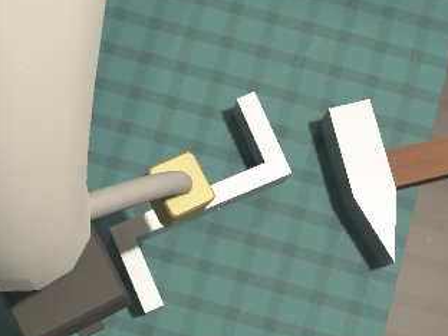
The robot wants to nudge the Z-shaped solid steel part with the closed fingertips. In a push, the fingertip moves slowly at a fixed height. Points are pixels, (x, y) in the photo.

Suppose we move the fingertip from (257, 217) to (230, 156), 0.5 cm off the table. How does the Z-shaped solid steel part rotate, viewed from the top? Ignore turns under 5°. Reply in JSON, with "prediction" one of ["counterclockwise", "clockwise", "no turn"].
{"prediction": "counterclockwise"}
